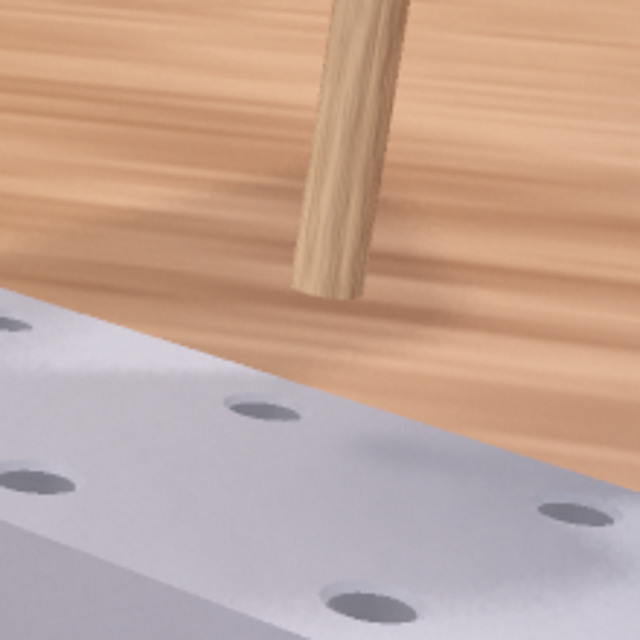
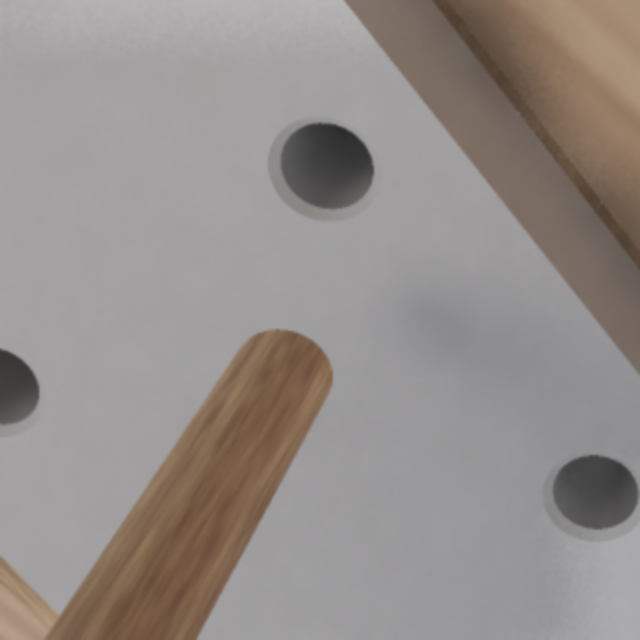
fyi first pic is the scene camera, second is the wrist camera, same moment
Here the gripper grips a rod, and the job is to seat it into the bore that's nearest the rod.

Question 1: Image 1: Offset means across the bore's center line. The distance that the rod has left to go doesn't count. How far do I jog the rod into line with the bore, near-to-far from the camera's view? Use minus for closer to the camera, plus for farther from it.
+8.7 mm

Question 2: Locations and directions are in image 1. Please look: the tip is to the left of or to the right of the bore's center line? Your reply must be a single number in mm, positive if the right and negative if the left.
4.2

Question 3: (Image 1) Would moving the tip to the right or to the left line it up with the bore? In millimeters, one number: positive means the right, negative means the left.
-4.2

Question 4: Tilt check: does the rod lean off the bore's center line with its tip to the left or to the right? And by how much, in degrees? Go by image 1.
0.9° left
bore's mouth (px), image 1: [266, 406]
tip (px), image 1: [326, 289]
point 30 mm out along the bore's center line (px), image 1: [306, 112]
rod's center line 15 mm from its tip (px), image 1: [351, 134]
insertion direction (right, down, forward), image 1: [-0.14, 0.96, 0.26]
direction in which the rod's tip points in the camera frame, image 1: [-0.16, 0.96, 0.25]
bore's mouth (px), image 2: [324, 169]
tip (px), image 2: [283, 373]
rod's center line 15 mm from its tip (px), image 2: [215, 486]
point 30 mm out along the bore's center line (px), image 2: [184, 350]
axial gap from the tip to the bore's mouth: 15.0 mm
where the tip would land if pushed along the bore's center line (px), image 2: [341, 282]
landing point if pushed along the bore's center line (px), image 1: [305, 438]

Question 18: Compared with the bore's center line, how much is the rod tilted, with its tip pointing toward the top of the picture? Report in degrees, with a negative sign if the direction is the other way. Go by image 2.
-0.1
